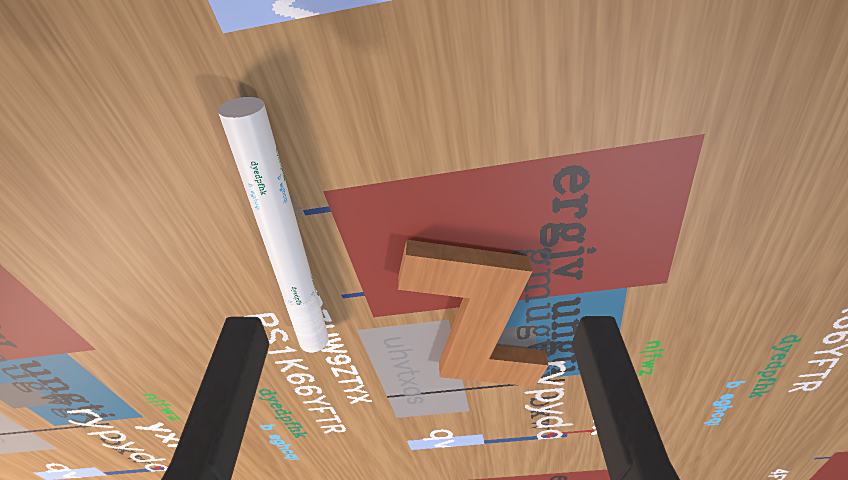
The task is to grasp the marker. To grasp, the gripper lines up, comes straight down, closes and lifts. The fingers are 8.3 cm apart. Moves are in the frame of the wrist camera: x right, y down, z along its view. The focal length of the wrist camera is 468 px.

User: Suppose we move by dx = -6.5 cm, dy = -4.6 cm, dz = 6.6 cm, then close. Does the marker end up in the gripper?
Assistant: Yes.

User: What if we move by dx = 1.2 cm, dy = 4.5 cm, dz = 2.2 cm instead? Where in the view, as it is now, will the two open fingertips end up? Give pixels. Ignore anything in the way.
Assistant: (328, 460) and (591, 459)

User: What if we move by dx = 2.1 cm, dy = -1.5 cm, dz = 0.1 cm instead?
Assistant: (343, 274) and (649, 274)
